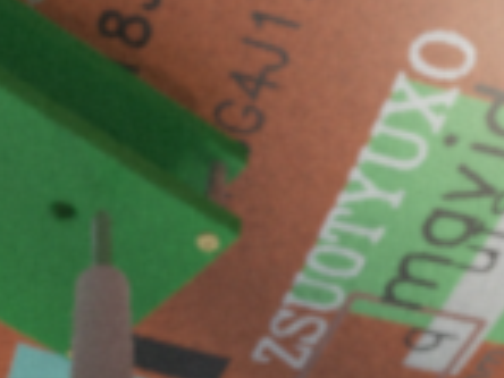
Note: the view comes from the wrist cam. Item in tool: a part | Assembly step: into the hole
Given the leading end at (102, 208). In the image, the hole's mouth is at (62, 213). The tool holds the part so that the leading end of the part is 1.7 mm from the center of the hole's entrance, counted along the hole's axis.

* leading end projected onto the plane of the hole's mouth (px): (103, 203)

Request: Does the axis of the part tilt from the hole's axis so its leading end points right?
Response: no

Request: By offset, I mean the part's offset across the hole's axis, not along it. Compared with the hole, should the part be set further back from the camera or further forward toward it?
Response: Further back

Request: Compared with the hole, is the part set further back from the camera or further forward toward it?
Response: Further forward

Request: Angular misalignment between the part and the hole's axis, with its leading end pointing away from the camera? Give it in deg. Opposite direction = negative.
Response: 22.1

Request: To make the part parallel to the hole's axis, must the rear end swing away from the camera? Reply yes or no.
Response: yes
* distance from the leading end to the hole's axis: 11 mm
